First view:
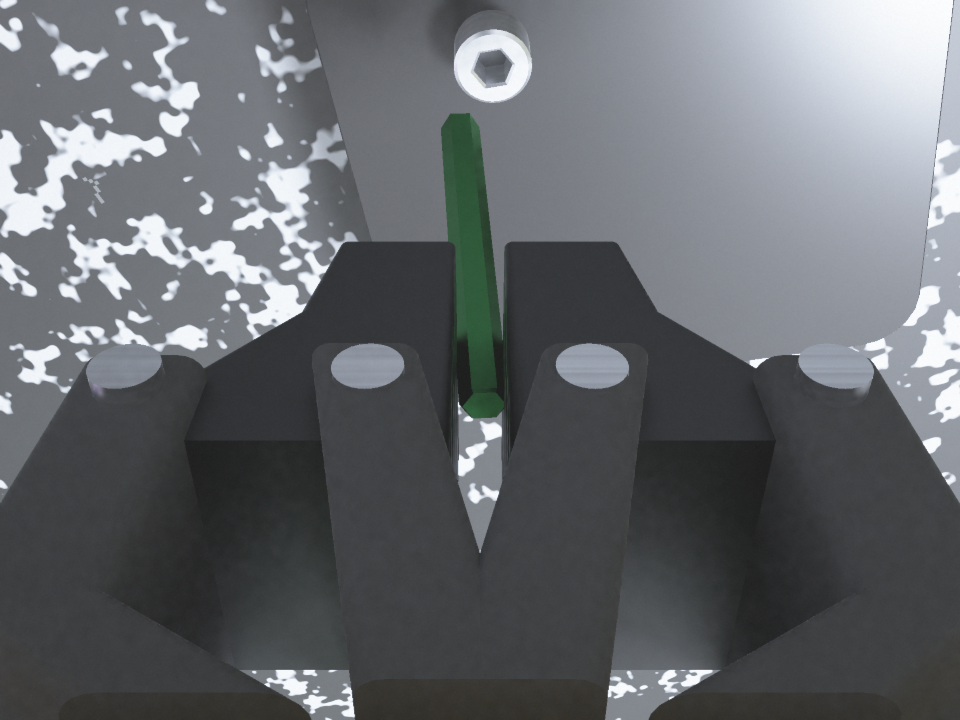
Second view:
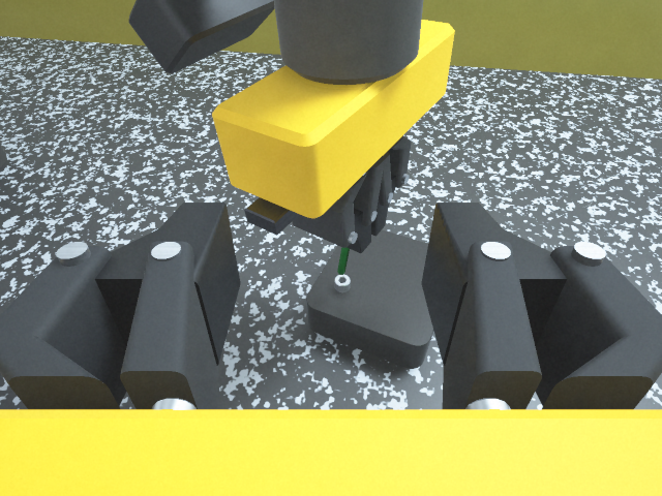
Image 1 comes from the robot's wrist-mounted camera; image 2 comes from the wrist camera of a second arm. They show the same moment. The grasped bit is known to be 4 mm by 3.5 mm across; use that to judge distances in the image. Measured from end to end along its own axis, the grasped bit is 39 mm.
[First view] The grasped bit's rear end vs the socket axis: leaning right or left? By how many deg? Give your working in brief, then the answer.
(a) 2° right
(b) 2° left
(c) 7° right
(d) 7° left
Tip at (460, 126)
30 mm back along its center line: (477, 326)
If it were straight, that would be at (460, 298)
The difference has a component of 15.7 px right
At about 11.89 px/mm, that's 15.7 / 11.89 = 1.3 mm
Its rear end leans asin(1.3 / 30) = 2° that way, so its tip points left
Final answer: a
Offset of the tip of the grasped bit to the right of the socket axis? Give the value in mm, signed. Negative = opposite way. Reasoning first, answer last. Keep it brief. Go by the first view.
Tip at (460, 126), socket at (492, 68)
Gap along the axis ≈ 10.6 mm
Pushed straight in, it lands at (459, 81)
Its miss has a component of 33.5 px left
Scale that way ≈ 8.97 px/mm
Offset = 33.5 / 8.97 = 3.7 mm
Final answer: -3.7
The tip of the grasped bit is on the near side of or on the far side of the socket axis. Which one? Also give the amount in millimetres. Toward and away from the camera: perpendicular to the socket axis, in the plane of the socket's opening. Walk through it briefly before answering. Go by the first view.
The first view: tip at (460, 126), socket at (492, 68)
The second view: tip at (341, 272), socket at (342, 279)
Let g be the gap along the axis, d the offset away from the first view's camera, and s the offset to the right in the first view
s ≈ -3.7 mm
In the first view it looks 5.6 mm out along the axis: 0.42 g + 0.91 d + 0.03 s = 5.6
In the second view it looks 3.8 mm out along the axis: 0.64 g - 0.39 d + 0.66 s = 3.8
Solving: g = 10.6 mm, d = 1.4 mm
Final answer: 1.4 mm to the far side
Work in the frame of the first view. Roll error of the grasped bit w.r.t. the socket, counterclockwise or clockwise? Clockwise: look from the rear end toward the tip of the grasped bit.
Clockwise
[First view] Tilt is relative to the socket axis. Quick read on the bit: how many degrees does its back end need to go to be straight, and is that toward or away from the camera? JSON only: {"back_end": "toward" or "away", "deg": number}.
{"back_end": "toward", "deg": 6}
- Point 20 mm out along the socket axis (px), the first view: (498, 158)
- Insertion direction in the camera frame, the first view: [-0.02, -0.64, 0.77]
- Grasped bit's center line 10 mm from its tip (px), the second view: (343, 259)
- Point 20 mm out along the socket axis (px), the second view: (342, 254)
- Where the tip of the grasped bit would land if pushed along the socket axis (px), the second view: (341, 285)
